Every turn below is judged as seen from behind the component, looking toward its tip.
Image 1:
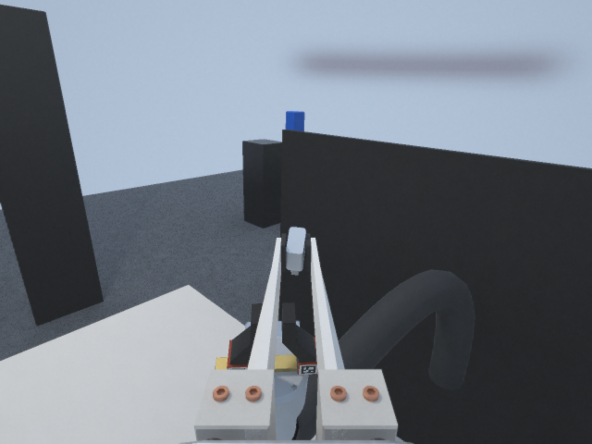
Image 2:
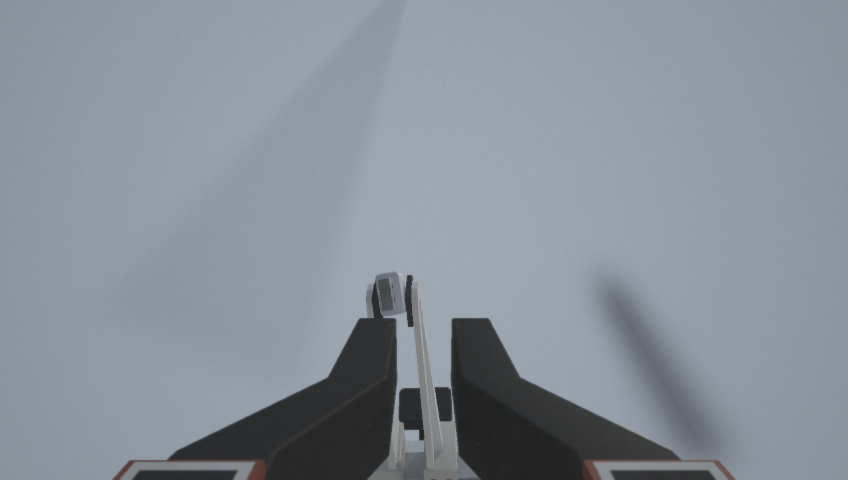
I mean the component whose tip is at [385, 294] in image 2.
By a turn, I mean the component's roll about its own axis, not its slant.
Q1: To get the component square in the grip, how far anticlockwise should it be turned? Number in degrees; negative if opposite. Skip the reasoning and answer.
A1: 7
